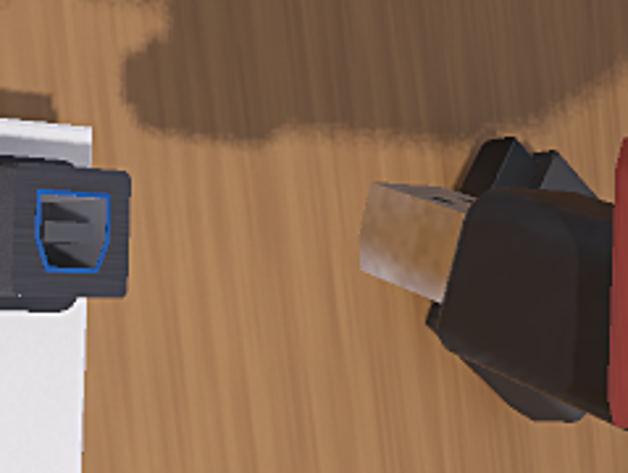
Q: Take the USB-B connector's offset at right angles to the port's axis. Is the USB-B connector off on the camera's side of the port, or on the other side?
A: the other side

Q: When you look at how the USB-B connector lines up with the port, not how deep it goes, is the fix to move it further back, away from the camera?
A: No

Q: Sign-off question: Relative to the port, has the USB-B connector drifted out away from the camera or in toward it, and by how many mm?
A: Out away from the camera, 2.7 mm

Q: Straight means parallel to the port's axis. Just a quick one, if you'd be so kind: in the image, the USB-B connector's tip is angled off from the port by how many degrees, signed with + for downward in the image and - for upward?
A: -16°
